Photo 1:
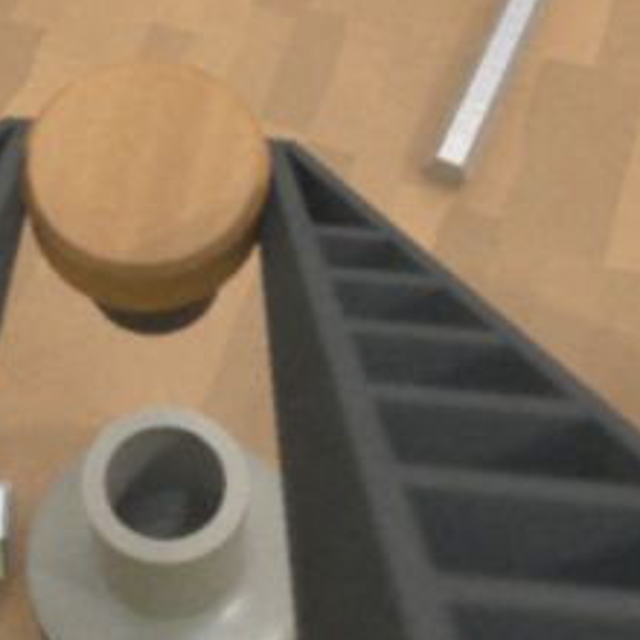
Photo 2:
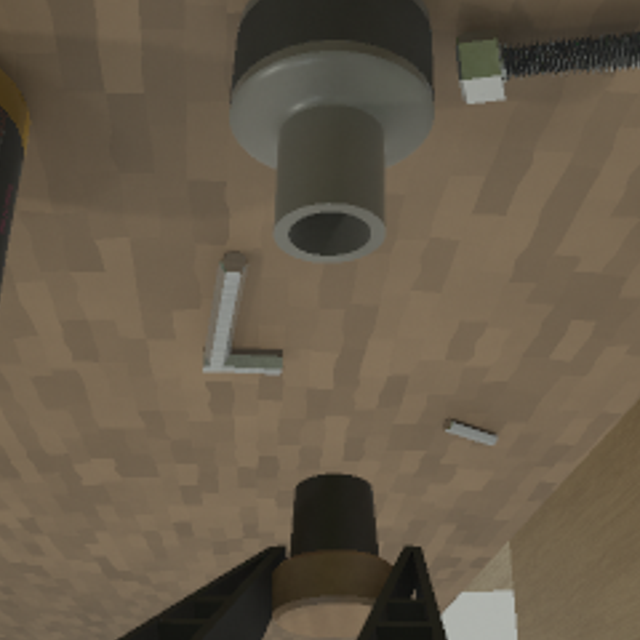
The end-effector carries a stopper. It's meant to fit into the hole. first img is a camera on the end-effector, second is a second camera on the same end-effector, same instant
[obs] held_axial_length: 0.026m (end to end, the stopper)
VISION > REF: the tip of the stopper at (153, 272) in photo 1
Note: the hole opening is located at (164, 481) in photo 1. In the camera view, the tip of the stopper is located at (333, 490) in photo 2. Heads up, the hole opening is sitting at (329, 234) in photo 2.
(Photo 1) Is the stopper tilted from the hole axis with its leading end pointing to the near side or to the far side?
far side

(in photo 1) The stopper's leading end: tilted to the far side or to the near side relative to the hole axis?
far side

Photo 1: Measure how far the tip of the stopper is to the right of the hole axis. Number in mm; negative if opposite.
0.1

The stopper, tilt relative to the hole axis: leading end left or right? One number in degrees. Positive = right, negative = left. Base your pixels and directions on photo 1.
1.0

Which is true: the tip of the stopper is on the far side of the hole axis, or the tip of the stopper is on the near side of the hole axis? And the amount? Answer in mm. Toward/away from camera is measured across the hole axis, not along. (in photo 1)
1.3 mm to the far side
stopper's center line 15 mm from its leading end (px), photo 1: (147, 210)
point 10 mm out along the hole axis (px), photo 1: (163, 452)
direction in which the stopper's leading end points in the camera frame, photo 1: [0.11, 0.45, 0.89]
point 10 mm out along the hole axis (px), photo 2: (329, 276)
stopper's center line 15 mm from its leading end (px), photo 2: (334, 565)
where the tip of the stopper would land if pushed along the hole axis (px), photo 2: (331, 237)
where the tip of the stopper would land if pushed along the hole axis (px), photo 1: (165, 473)

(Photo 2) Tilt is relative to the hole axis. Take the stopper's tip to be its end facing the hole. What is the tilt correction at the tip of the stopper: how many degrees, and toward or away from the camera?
6.9° toward the camera

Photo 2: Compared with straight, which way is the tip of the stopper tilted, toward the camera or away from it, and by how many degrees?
Away from the camera, 6.9°
